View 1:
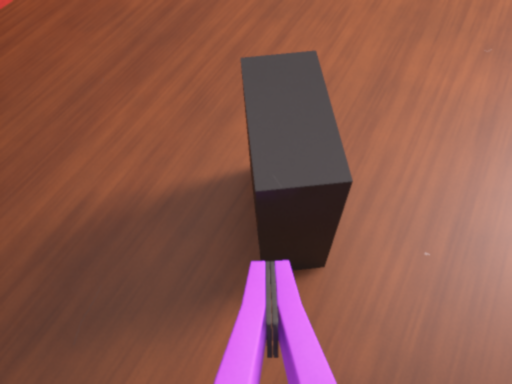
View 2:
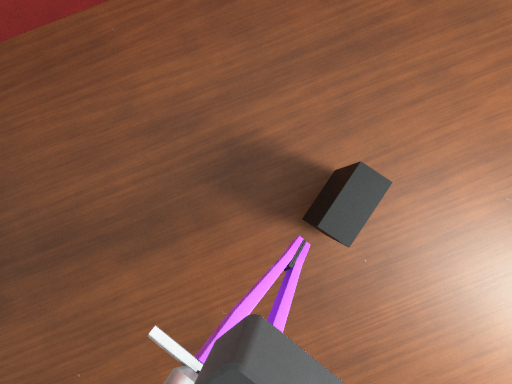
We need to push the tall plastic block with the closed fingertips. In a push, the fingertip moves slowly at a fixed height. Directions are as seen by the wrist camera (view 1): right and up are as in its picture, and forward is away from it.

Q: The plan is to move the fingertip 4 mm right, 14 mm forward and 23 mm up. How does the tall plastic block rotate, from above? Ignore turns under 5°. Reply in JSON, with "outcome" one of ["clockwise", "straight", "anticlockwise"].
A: {"outcome": "straight"}

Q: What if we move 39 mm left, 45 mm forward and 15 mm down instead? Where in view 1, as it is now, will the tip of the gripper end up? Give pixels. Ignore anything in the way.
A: (180, 286)

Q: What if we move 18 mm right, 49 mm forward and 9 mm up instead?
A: (304, 233)

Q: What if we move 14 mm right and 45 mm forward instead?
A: (298, 254)

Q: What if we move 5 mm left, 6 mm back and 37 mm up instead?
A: (256, 163)

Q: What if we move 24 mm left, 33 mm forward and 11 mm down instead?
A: (210, 283)
